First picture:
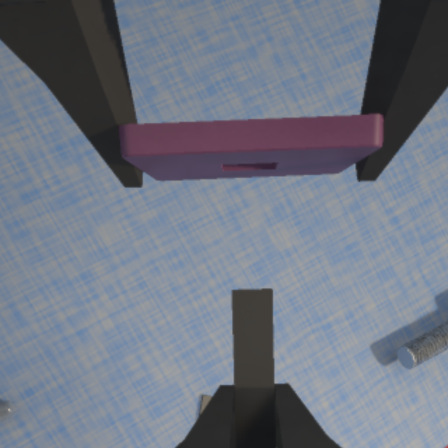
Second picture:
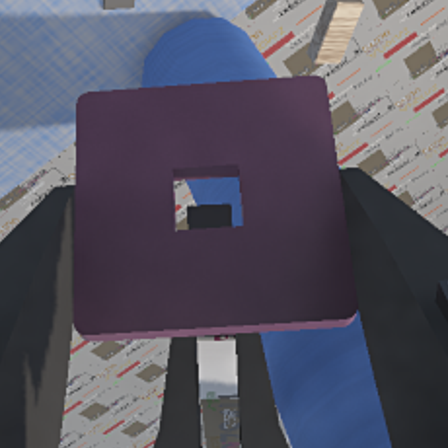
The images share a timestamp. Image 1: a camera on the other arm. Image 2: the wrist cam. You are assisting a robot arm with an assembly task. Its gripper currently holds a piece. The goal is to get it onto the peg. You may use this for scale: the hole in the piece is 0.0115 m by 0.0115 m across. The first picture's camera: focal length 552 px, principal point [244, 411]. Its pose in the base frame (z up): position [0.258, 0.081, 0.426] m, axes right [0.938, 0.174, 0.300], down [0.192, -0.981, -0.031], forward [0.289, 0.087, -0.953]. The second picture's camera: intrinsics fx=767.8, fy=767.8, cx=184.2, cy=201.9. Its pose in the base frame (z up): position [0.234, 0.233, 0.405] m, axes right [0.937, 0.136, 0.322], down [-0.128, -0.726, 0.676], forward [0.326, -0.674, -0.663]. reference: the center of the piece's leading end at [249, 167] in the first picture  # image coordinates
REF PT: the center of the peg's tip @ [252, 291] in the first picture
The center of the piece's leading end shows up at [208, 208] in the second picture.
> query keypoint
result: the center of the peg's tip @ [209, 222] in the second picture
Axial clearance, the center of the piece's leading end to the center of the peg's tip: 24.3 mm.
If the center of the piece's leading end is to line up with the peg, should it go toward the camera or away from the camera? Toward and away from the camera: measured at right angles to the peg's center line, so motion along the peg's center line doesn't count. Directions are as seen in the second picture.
Away
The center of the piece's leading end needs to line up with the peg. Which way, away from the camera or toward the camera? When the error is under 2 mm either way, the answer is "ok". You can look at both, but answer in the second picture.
Away
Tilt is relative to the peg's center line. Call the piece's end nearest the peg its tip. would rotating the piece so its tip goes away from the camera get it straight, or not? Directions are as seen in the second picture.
no
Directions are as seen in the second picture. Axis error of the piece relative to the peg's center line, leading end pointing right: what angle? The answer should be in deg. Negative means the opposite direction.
0.7
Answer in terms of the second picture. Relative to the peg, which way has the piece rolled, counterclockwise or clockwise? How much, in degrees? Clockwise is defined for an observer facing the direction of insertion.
Counterclockwise, 1.3°
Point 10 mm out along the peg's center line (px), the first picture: [251, 248]
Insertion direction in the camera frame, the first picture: [0.03, 0.99, 0.11]
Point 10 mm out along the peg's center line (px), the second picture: [208, 195]
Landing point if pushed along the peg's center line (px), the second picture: [212, 277]
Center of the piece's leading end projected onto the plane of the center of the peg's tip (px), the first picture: [252, 284]
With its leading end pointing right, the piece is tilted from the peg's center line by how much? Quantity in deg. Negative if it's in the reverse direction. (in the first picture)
0.5
